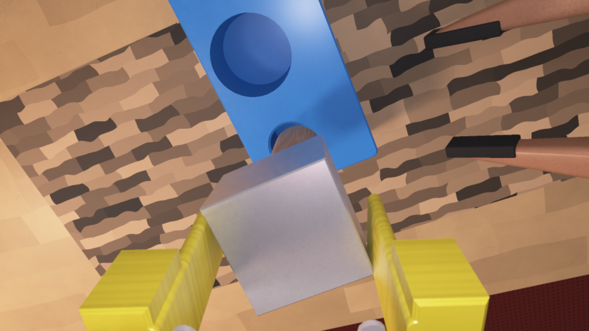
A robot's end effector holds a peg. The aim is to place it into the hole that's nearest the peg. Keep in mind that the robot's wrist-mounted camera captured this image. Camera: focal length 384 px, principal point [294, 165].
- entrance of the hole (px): [292, 144]
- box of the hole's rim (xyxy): [270, 123, 314, 165]
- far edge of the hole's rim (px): [290, 164]
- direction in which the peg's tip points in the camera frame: [0.03, -0.28, 0.96]
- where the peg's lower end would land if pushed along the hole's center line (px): [299, 137]
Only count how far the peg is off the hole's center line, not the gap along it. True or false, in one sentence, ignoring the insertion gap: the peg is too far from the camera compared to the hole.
False, it is not too far from the camera.
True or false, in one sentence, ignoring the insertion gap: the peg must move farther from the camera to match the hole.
True, it must move farther from the camera.
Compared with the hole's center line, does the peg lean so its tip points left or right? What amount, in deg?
right, 1 degree
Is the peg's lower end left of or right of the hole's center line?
right
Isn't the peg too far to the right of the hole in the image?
Yes
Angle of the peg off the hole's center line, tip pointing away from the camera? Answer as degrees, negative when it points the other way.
+7
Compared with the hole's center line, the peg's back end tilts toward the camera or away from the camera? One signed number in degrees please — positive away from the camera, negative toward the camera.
-7
